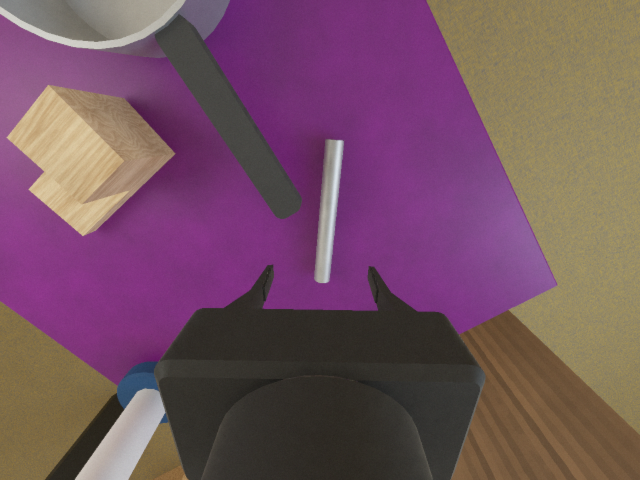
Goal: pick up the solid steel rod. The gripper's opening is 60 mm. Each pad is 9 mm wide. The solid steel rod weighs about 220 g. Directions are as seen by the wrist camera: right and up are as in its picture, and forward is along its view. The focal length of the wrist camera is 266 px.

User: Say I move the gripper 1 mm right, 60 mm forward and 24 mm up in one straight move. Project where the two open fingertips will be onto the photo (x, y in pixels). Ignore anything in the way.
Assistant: [286, 234] and [356, 235]

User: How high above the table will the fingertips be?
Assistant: 38 mm

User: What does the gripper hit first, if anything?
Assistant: Nothing
